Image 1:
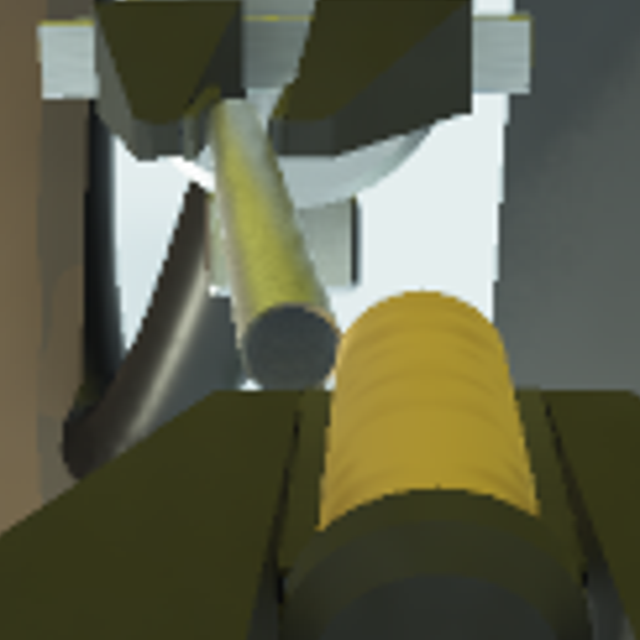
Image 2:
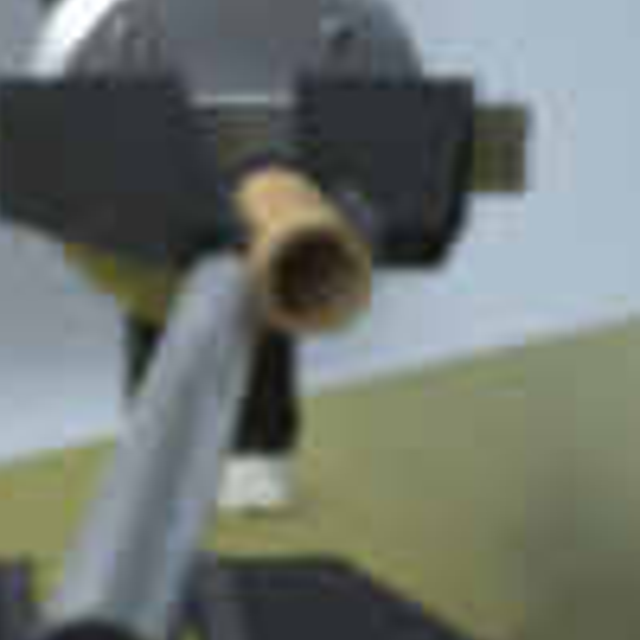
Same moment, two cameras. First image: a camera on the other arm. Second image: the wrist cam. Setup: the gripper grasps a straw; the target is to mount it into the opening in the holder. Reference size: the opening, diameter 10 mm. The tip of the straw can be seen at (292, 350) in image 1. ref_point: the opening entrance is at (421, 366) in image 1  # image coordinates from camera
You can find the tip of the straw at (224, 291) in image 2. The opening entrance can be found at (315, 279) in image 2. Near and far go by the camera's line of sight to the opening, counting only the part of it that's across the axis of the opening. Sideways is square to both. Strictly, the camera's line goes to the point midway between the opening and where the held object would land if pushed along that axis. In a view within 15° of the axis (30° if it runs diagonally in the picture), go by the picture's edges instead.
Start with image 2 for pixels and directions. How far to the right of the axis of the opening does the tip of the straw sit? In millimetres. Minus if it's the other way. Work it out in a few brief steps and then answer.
Leading end at (224, 291), opening at (315, 279)
Gap along the axis ≈ 0.9 mm
Pushed straight in, it lands at (223, 289)
Its miss has a component of 86.3 px to the left
Scale that way ≈ 9.12 px/mm
Offset = 86.3 / 9.12 = 9.5 mm
=> -9.5
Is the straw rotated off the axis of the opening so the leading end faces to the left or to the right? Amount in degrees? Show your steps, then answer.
Leading end at (224, 291)
50 mm back along its center line: (170, 460)
If it were straight, that would be at (291, 462)
The difference has a component of 106.0 px to the left
At about 13.18 px/mm, that's 106.0 / 13.18 = 8.0 mm
Its back end leans asin(8.0 / 50) = 9° that way, so its leading end points to the right
=> right, 9°
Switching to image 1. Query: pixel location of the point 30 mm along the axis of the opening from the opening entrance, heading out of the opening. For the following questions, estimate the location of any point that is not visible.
(414, 246)
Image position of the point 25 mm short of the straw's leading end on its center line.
(266, 251)
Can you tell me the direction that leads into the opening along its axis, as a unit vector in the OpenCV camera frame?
[0.00, 0.36, -0.93]
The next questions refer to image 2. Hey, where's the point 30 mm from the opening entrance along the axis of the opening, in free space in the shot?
(370, 363)
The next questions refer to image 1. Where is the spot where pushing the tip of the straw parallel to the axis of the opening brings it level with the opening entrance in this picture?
(291, 355)
